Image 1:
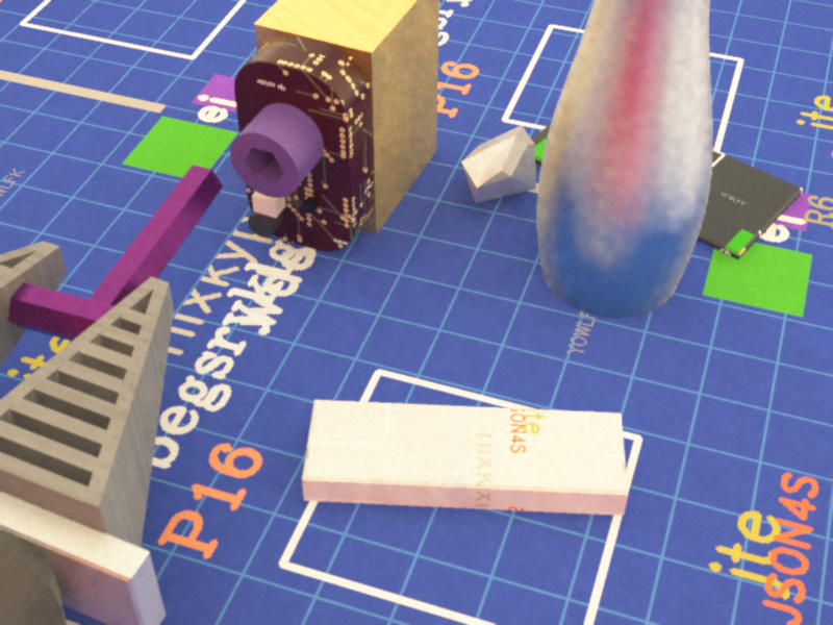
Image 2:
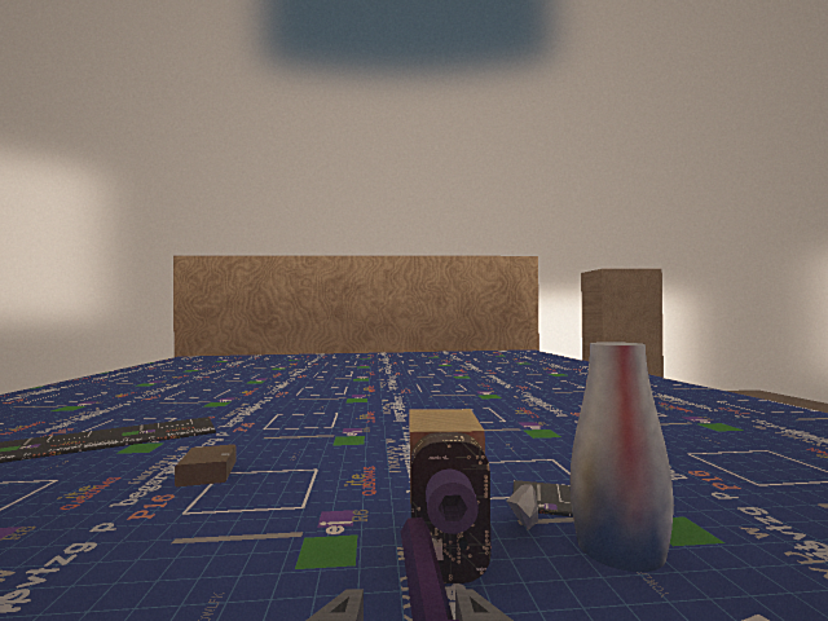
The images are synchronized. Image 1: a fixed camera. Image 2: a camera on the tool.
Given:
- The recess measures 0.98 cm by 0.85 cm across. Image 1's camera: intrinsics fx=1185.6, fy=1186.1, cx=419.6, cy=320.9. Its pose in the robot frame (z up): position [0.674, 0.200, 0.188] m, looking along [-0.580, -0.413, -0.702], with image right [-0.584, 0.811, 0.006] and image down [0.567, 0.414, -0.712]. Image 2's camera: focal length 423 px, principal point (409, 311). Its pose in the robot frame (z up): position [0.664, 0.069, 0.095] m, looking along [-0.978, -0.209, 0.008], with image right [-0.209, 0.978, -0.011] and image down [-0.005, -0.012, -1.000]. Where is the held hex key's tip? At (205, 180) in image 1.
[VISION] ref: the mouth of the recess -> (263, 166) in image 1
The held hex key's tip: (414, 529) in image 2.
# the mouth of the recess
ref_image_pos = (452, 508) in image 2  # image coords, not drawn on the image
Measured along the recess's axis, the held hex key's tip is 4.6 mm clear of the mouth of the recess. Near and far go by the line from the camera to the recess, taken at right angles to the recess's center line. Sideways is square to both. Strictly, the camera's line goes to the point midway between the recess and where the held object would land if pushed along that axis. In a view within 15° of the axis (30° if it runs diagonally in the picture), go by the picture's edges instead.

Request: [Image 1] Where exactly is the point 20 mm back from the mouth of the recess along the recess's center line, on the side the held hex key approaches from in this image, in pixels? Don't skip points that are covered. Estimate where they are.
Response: (216, 220)
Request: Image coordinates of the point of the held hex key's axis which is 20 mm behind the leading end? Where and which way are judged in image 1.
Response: (162, 236)
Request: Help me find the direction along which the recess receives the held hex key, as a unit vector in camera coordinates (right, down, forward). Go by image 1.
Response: [0.40, -0.64, 0.65]
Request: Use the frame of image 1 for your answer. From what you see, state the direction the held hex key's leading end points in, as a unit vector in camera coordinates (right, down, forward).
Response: [0.32, -0.67, 0.67]
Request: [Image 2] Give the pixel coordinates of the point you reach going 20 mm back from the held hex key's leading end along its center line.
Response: (422, 568)
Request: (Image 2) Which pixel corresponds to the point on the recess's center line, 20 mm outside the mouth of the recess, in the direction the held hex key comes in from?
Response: (460, 541)
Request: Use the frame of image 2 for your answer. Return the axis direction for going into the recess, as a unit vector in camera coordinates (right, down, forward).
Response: [0.00, 0.01, 1.00]
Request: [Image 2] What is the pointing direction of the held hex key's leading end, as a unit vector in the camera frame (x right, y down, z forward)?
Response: [-0.09, 0.00, 1.00]
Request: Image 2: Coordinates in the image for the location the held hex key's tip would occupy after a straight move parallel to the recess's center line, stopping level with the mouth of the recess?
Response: (414, 522)
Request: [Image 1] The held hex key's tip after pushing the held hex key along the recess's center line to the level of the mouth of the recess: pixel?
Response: (216, 168)
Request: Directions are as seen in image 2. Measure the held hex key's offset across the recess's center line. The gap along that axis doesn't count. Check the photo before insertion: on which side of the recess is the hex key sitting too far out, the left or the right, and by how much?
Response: The left, 13 mm
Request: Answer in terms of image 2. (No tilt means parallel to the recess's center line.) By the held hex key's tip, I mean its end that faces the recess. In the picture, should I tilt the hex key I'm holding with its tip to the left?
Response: No
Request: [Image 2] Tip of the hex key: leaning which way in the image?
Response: Left
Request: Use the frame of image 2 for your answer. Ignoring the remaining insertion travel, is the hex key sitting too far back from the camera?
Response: Yes.
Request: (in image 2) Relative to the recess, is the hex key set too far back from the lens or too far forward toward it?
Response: Too far back from the lens, 3 mm.
